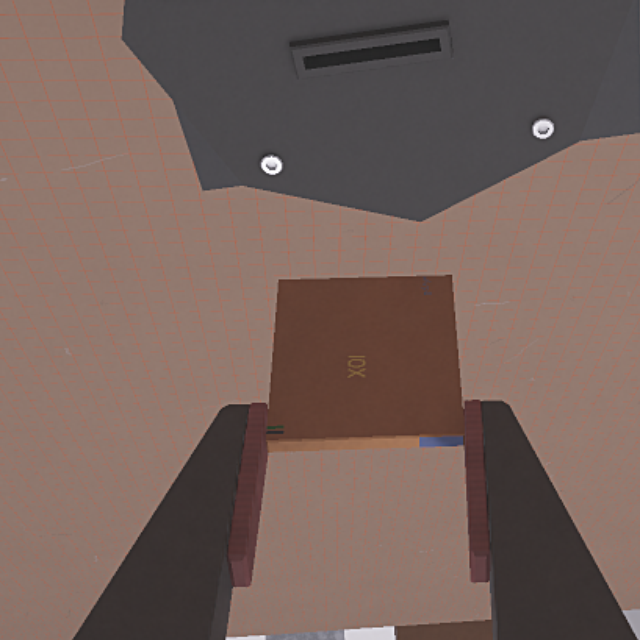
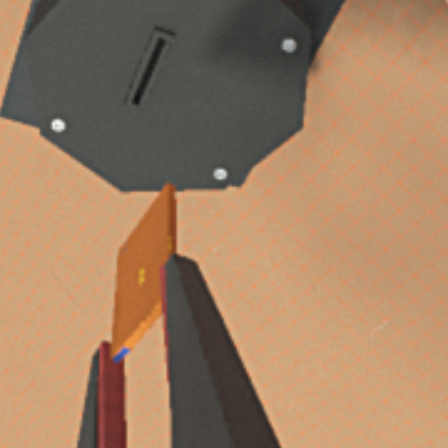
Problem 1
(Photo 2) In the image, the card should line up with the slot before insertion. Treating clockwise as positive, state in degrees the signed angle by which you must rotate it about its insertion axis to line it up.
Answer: -8°
